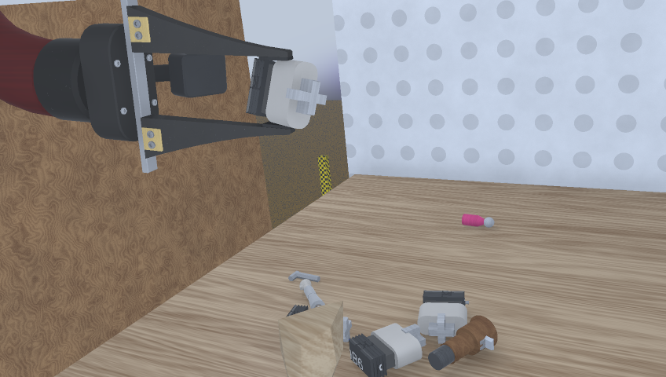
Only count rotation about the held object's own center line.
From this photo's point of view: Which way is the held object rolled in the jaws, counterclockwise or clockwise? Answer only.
Clockwise
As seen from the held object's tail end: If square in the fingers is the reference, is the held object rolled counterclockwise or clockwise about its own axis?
Counterclockwise
